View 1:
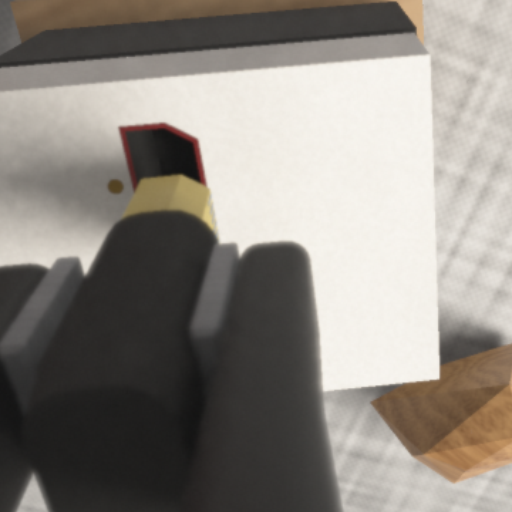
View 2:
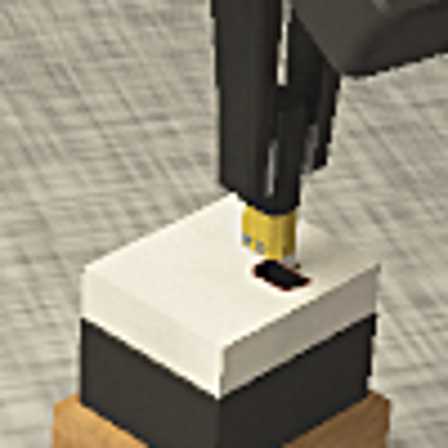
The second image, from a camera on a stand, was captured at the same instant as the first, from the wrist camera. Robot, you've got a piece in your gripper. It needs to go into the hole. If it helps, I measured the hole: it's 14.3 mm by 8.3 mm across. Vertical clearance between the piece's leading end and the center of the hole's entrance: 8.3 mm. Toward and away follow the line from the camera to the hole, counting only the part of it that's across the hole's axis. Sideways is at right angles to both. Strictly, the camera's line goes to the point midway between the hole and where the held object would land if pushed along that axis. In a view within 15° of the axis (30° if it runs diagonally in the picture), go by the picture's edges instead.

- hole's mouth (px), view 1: (169, 181)
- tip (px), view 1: (185, 227)
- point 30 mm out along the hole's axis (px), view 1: (118, 292)
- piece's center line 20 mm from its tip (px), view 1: (162, 305)
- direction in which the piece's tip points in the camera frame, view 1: [-0.11, -0.46, 0.88]
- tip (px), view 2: (264, 247)
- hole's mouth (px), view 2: (278, 275)
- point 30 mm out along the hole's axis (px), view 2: (287, 175)
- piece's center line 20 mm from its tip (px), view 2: (269, 181)
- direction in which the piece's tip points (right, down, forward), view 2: [-0.03, 0.76, 0.65]
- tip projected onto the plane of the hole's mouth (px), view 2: (262, 274)
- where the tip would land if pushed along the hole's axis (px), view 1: (194, 202)
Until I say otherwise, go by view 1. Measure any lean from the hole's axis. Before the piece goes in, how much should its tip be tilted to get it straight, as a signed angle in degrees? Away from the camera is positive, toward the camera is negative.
-2°
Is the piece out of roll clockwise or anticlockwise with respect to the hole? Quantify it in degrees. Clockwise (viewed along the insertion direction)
0°
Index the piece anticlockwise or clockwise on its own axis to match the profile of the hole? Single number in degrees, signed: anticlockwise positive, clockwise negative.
0
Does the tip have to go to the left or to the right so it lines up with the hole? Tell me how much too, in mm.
left, 4.0 mm
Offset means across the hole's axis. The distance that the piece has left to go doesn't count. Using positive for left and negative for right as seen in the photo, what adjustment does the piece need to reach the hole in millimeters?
+4.0 mm
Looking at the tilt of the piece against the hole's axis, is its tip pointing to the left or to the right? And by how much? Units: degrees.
left, 1°
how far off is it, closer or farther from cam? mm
farther, 1.4 mm
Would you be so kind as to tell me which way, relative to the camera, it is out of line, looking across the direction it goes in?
Away from the camera
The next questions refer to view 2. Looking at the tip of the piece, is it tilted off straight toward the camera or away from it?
Away
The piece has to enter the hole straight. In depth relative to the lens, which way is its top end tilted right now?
Toward the lens
